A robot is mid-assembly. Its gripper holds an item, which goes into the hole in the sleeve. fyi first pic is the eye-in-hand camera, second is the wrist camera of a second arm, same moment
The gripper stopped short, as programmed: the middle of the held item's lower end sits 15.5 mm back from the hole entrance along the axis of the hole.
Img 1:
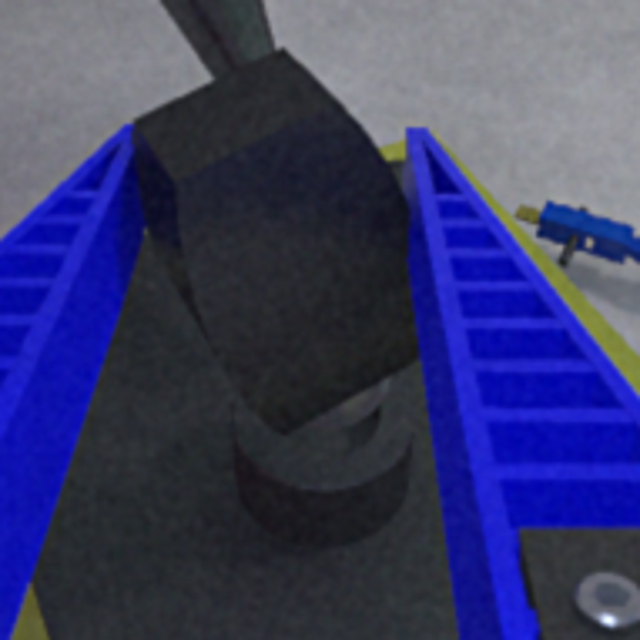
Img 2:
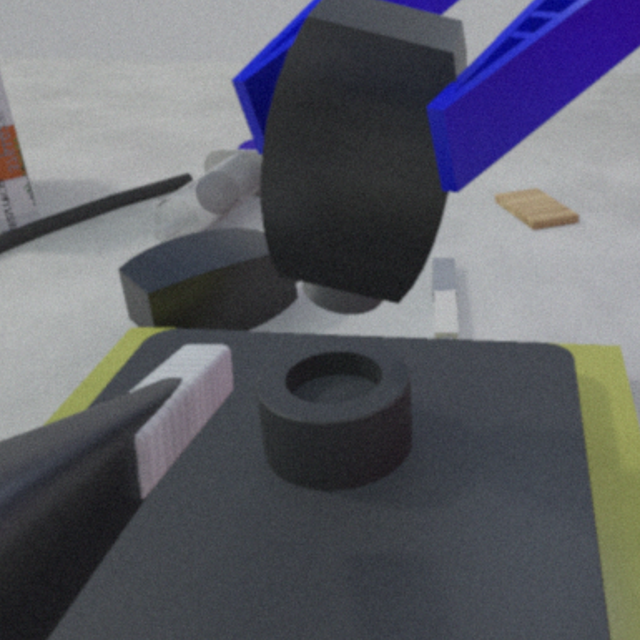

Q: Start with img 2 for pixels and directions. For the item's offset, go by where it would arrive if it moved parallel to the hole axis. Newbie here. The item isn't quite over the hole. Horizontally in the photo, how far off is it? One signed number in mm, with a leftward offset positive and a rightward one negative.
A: -3.4 mm

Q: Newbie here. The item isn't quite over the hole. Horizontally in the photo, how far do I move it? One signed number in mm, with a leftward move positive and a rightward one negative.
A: +3.4 mm

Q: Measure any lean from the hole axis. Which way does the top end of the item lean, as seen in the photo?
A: Right

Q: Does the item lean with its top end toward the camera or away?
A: toward

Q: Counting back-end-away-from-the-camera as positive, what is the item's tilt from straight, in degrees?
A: -11 degrees

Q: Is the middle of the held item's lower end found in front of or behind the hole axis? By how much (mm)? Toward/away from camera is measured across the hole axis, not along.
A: behind, 7.4 mm
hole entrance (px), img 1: x=323, y=411
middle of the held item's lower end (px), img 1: x=337, y=387
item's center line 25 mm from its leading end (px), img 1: x=294, y=272
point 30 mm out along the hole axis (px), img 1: x=324, y=284
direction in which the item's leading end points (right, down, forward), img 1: [0.24, 0.77, 0.59]
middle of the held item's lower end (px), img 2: x=344, y=289
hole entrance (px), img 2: x=333, y=376
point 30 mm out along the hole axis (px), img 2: x=322, y=237
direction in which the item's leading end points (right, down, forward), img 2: [-0.21, 0.78, 0.59]
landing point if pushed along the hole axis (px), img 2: x=349, y=356
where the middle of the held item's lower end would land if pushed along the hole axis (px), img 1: x=336, y=449

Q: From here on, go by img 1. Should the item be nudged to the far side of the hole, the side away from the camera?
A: Yes

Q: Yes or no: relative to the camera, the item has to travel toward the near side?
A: No

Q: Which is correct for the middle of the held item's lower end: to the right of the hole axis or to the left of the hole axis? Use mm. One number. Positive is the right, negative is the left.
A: 2.2

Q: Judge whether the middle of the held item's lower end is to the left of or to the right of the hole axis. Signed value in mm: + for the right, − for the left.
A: 2.2
